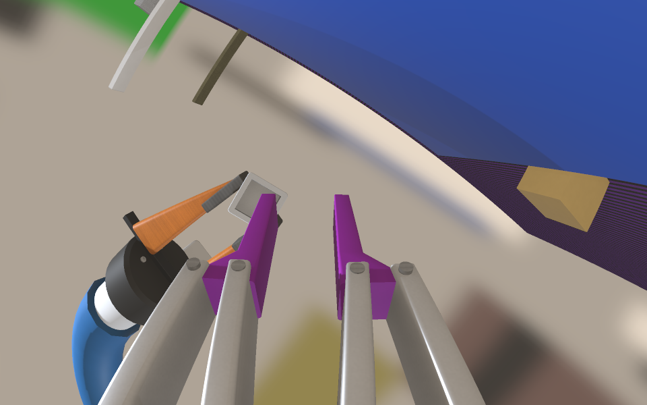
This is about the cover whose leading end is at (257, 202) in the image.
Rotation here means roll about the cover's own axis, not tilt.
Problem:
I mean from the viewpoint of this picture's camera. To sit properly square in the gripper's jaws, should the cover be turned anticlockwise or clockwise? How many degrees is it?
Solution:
24 degrees clockwise
